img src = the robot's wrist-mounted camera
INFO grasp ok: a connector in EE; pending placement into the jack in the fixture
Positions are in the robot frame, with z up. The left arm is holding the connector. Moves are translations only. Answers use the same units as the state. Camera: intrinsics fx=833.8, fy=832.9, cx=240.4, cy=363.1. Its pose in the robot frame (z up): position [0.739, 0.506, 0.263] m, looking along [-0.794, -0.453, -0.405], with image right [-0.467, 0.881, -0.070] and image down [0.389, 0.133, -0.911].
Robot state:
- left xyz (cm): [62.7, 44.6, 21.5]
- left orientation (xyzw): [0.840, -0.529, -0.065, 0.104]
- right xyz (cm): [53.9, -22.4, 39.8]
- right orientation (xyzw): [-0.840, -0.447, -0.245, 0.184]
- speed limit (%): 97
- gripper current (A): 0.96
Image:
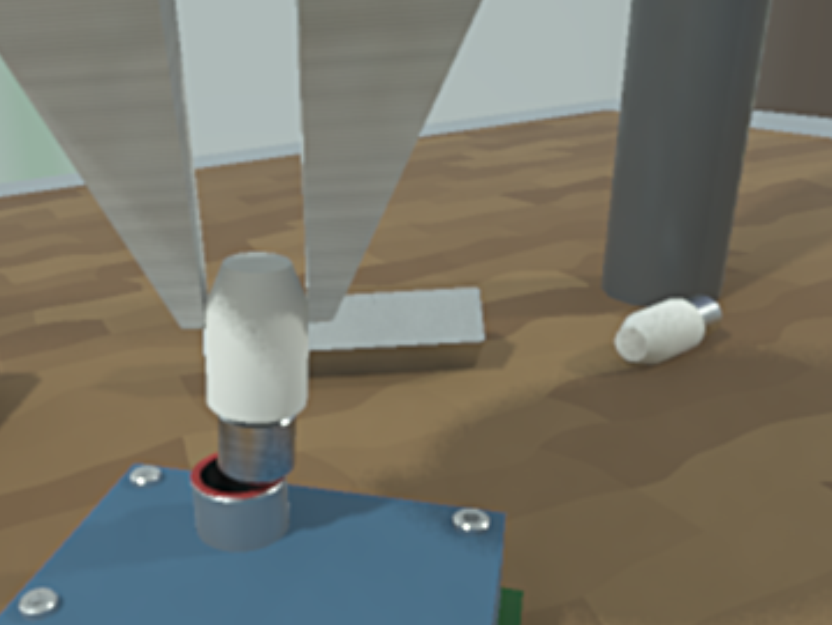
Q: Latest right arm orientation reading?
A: [-0.840, -0.447, -0.245, 0.184]
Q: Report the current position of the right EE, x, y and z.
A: [53.9, -22.4, 39.8]
